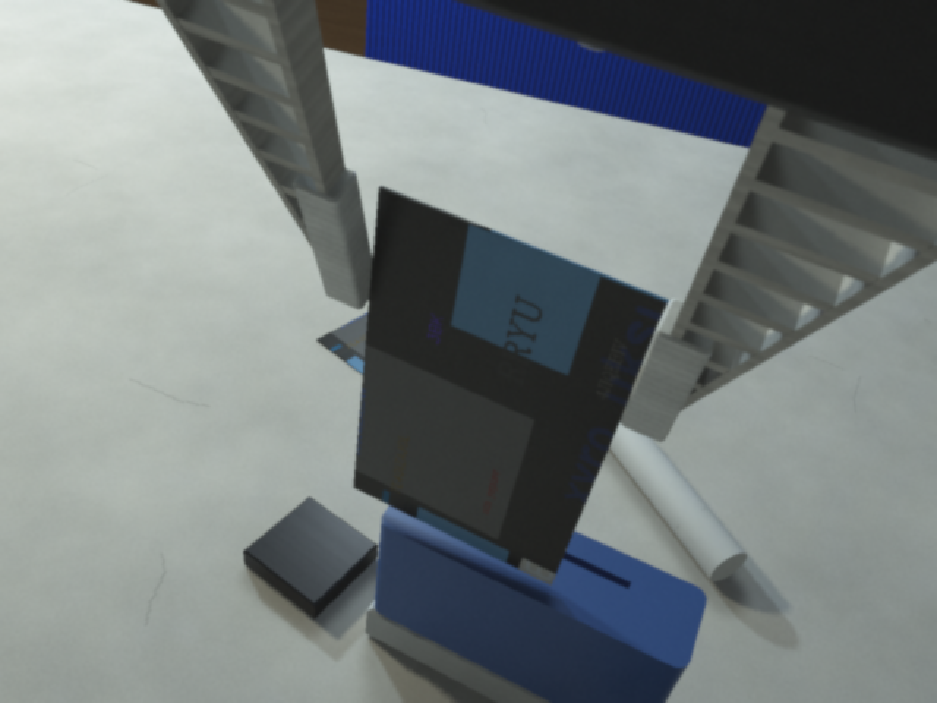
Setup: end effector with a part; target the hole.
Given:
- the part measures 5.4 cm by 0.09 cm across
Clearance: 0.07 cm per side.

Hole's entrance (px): (525, 537)
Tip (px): (449, 534)
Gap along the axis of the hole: 3 mm
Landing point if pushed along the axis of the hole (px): (448, 540)
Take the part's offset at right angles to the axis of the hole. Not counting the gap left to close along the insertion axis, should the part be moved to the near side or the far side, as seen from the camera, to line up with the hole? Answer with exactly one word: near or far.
far
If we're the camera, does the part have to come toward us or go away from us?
away from us
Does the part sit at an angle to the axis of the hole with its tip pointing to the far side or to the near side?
Far side
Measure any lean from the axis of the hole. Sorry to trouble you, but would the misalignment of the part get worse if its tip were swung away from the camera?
Yes
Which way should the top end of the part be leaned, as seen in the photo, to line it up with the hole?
Left
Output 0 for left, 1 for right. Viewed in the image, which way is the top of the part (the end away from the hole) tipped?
1
